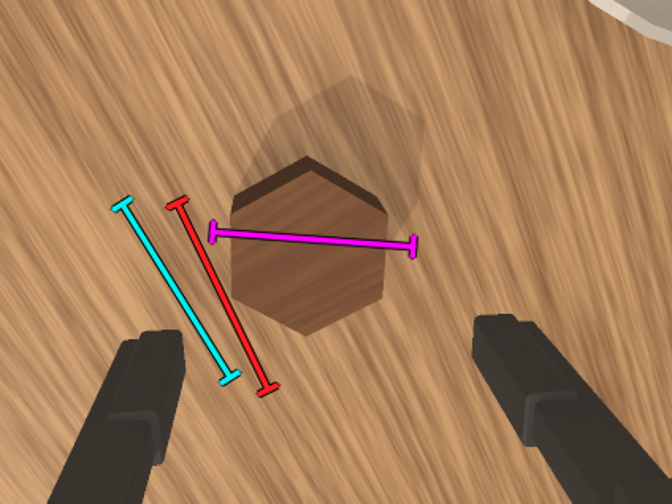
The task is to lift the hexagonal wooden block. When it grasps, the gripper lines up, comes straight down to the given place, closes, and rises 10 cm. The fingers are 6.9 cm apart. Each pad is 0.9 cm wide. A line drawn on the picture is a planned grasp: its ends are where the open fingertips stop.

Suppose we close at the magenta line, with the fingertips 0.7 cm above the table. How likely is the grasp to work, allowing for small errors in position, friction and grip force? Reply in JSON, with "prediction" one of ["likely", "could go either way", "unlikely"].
{"prediction": "likely"}
